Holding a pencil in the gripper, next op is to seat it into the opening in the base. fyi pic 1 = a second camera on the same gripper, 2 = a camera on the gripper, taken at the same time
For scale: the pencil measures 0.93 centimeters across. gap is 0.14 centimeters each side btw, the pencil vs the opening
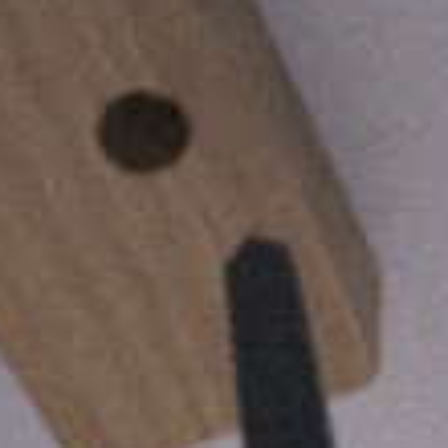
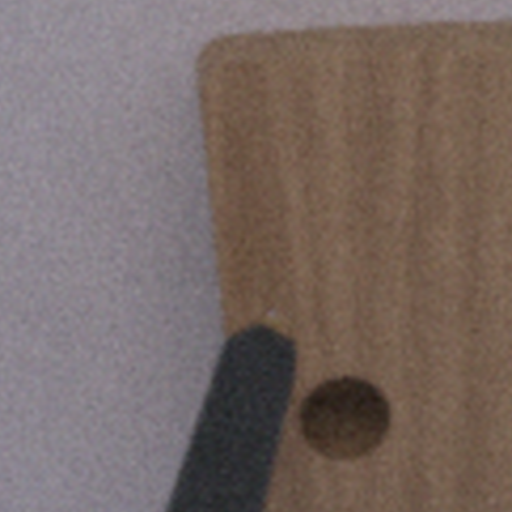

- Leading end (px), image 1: (254, 227)
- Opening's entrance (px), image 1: (143, 132)
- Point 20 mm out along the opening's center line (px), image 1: (118, 199)
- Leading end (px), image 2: (273, 315)
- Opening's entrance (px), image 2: (345, 418)
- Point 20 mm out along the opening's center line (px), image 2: (361, 480)
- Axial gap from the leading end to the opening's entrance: 4.3 mm
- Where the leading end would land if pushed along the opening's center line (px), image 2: (271, 305)
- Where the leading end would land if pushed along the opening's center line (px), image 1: (257, 213)
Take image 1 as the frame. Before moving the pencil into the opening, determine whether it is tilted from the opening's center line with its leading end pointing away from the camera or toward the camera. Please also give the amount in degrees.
7 deg away
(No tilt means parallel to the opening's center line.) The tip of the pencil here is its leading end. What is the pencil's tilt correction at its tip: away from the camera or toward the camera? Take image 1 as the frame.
The tip needs 7° toward the camera.
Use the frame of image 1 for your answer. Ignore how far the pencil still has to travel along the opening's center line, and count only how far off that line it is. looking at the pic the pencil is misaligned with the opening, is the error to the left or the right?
to the right
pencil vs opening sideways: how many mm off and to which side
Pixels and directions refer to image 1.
16.8 mm, right
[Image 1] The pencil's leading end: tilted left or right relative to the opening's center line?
Left
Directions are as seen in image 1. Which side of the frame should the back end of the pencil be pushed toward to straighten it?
Left
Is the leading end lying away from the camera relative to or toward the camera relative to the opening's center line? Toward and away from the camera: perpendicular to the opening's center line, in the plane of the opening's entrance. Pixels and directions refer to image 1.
Away
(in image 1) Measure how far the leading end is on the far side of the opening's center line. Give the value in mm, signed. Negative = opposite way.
7.9
